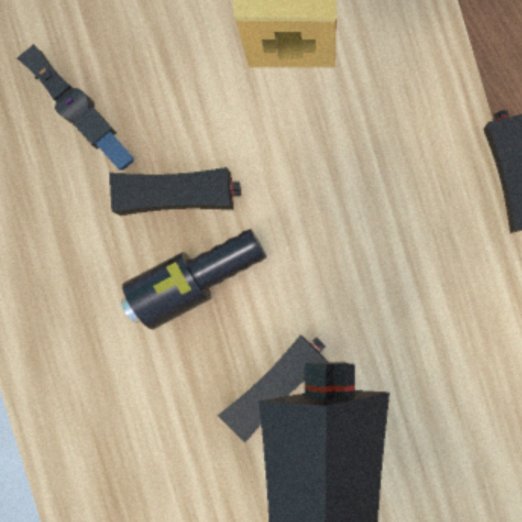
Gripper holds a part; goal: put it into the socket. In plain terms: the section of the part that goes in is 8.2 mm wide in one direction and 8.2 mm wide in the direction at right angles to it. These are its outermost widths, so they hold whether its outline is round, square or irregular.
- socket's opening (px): (289, 46)
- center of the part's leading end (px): (329, 363)
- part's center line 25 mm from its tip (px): (327, 504)
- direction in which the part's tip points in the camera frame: [0.02, -1.00, -0.01]
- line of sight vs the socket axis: 62°
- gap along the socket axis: 56.9 mm
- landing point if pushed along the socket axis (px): (311, 41)
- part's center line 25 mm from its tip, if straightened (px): (337, 505)

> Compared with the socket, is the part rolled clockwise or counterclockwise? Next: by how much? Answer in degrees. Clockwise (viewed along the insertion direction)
counterclockwise, 31°

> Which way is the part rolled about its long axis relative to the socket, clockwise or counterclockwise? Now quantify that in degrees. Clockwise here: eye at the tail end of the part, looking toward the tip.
counterclockwise, 31°

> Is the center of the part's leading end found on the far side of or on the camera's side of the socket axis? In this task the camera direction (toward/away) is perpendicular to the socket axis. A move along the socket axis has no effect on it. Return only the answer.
camera's side

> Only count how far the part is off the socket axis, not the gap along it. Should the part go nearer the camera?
No

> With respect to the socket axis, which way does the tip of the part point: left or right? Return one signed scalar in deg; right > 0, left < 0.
4

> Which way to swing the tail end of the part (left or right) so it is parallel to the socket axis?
right

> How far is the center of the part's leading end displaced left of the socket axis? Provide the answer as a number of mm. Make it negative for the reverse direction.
-4.0

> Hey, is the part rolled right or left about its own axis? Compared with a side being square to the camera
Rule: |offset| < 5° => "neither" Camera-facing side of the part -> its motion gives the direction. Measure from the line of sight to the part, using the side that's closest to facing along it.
left
